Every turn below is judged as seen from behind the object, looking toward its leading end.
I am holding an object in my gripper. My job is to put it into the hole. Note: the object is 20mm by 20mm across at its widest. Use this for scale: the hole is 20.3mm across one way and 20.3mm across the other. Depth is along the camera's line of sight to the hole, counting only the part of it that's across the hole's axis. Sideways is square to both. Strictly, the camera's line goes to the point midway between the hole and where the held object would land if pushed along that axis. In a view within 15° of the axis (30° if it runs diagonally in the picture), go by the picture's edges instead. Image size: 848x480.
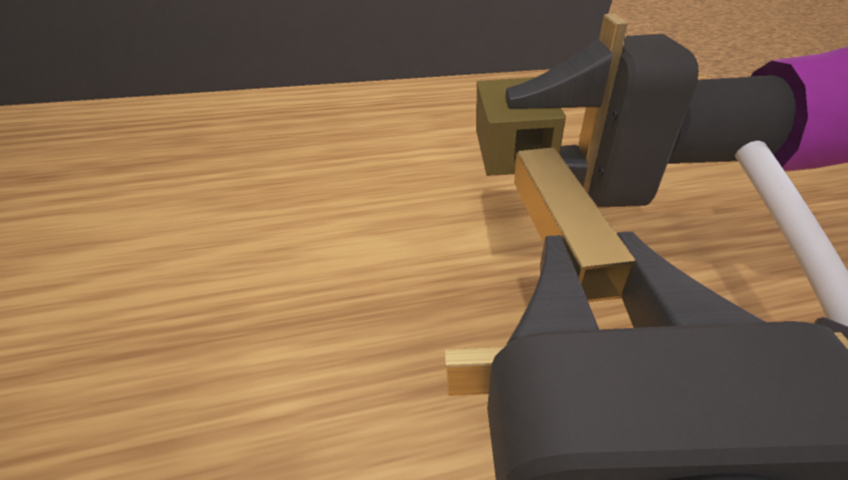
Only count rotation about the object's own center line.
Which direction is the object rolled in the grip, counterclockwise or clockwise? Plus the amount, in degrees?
0.0 deg

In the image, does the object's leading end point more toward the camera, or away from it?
away
